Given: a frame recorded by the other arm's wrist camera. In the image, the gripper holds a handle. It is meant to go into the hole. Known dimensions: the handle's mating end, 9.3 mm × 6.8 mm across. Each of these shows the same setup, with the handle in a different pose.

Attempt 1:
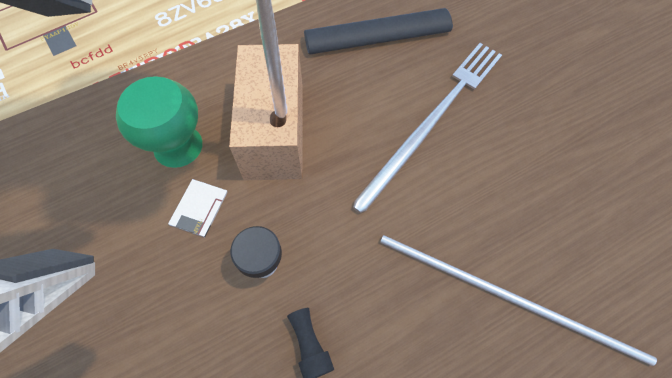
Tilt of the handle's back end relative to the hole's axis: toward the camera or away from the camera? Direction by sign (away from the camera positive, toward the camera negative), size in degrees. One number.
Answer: 0

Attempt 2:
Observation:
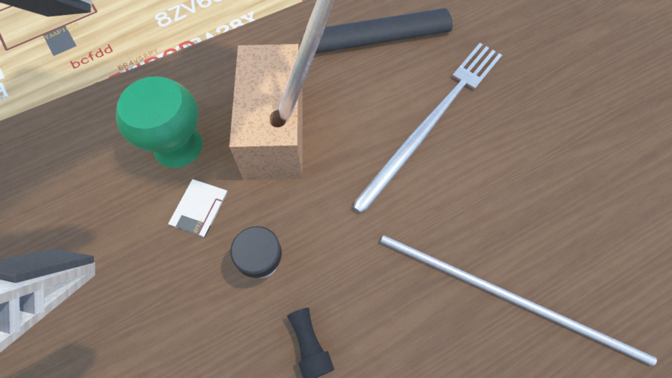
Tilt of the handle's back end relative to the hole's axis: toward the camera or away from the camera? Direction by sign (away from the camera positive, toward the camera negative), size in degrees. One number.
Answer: +4

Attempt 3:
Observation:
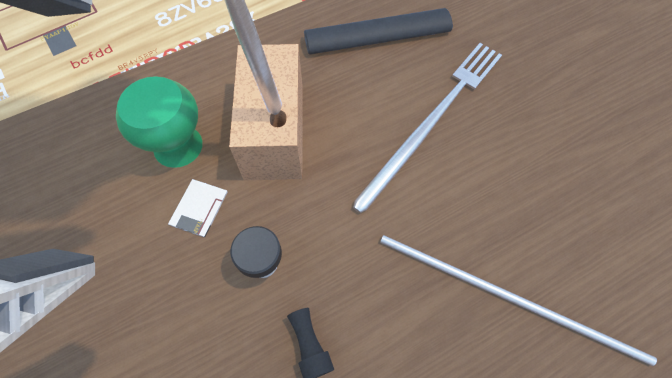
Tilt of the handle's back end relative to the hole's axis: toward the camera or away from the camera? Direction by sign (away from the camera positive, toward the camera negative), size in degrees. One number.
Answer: 0
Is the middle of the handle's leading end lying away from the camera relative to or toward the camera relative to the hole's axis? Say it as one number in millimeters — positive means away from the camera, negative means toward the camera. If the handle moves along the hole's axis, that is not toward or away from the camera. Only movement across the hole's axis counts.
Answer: +2.2

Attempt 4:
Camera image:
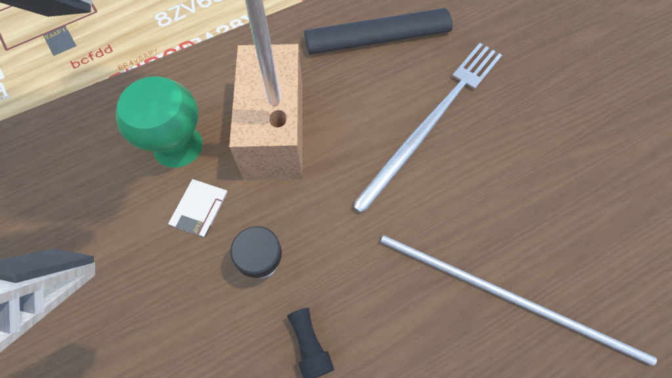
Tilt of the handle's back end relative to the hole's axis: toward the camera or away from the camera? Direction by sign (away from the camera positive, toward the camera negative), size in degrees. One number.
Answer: 0
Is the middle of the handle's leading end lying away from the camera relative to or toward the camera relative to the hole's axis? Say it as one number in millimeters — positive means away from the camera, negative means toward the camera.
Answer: 0.0

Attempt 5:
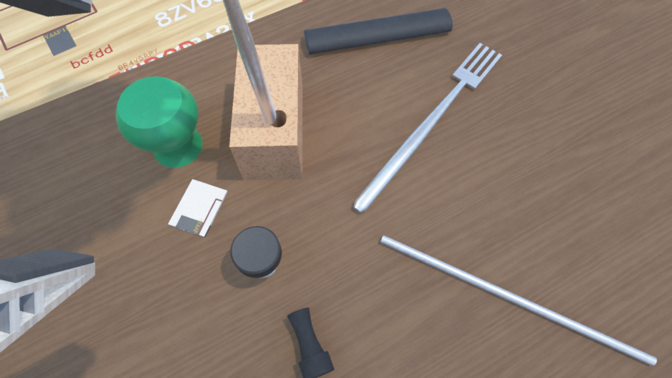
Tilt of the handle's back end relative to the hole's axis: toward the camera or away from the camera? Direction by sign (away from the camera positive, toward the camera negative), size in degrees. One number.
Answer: -1
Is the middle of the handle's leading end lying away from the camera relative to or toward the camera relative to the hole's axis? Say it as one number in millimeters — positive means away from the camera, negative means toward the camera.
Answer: -0.5

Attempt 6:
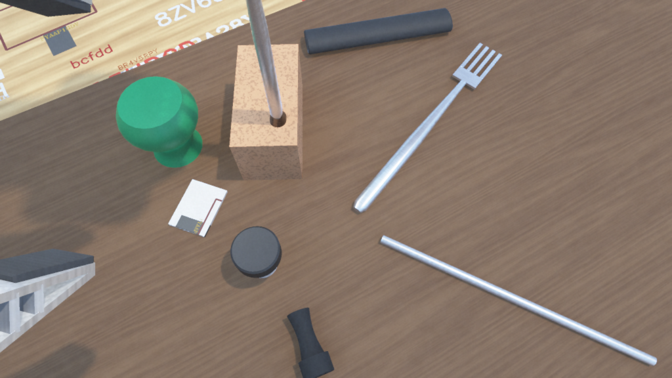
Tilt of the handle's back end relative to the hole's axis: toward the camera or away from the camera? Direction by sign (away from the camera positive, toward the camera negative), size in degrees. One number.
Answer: 0
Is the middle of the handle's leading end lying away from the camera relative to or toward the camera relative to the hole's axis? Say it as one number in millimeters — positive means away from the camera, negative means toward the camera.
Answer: 0.0
